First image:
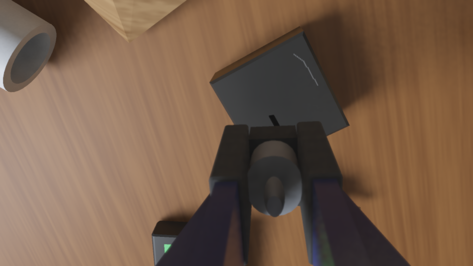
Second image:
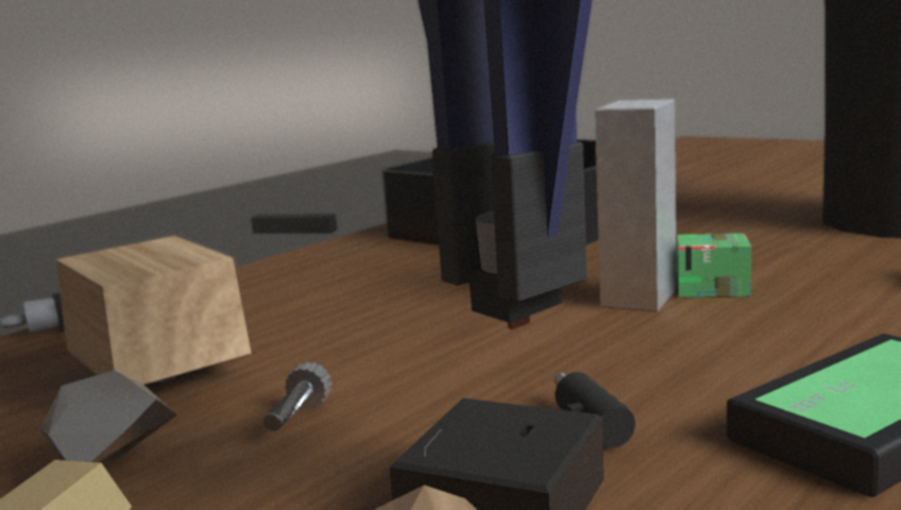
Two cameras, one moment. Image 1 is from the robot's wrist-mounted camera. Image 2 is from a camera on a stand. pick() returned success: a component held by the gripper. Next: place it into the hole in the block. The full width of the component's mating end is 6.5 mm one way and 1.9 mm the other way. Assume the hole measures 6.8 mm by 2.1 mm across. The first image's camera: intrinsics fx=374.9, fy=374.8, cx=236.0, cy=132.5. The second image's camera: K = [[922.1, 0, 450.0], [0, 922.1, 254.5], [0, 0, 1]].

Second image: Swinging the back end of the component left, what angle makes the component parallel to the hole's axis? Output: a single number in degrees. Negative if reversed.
-1
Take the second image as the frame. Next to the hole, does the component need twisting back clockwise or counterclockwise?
counterclockwise
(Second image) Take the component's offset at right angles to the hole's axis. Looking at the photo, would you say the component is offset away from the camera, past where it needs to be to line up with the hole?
No
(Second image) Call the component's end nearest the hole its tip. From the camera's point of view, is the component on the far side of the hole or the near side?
The near side
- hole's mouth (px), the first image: (274, 121)
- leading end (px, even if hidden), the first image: (273, 146)
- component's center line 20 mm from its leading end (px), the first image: (274, 173)
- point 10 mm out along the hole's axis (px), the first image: (275, 130)
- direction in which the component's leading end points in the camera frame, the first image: [0.09, -0.34, 0.94]
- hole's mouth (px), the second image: (526, 430)
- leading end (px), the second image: (518, 325)
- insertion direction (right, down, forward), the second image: [0.07, 0.97, 0.25]
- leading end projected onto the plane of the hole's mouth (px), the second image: (523, 433)
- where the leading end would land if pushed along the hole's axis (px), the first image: (272, 118)
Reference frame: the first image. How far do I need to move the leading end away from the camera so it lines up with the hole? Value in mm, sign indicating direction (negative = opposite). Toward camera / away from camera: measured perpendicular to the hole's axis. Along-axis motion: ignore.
1.6
